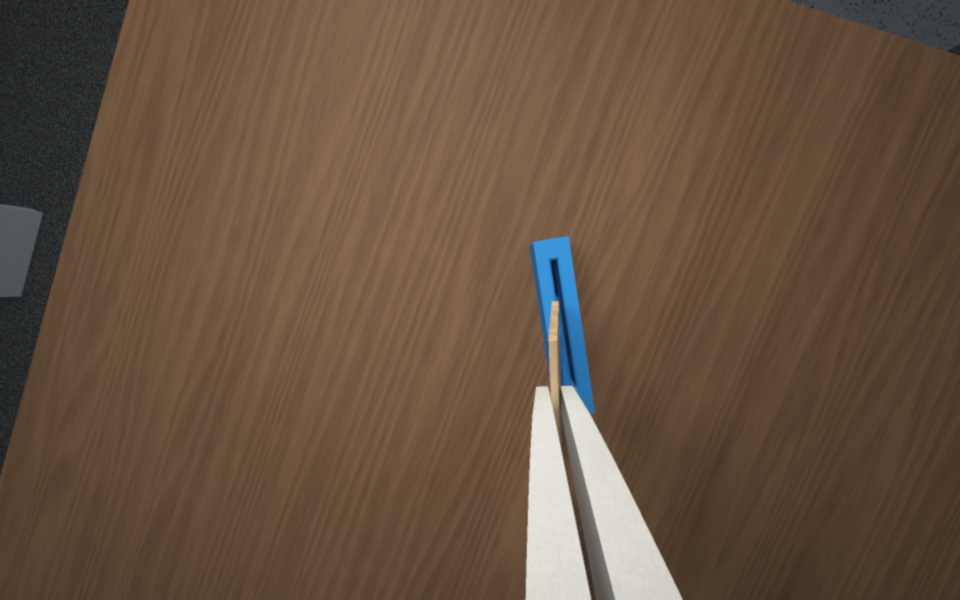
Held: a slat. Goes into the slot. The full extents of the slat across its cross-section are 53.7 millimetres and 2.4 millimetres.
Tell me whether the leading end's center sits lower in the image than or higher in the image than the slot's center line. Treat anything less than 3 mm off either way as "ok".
lower
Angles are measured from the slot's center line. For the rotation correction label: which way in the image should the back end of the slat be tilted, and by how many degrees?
Right, 8°
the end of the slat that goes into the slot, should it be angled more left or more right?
left
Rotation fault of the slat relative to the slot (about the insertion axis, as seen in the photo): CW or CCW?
CW
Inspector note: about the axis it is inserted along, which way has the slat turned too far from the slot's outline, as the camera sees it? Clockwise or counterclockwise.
clockwise
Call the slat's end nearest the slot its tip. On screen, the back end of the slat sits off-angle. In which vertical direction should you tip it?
Up
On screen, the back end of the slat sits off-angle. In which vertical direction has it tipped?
Down
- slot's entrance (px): (563, 324)
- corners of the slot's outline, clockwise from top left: (550, 260), (557, 259), (576, 388), (570, 389)
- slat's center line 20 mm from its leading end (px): (556, 392)
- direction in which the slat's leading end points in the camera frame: [0.21, -0.29, 0.93]
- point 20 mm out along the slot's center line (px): (572, 331)
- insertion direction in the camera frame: [0.07, -0.06, 1.00]
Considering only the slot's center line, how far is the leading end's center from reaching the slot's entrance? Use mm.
Hard to tell when looking along the axis: about 0 to 14 mm. A look from the side would help.
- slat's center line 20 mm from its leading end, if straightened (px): (565, 379)
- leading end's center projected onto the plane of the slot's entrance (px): (554, 361)
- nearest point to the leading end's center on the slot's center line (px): (566, 326)
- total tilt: 16°
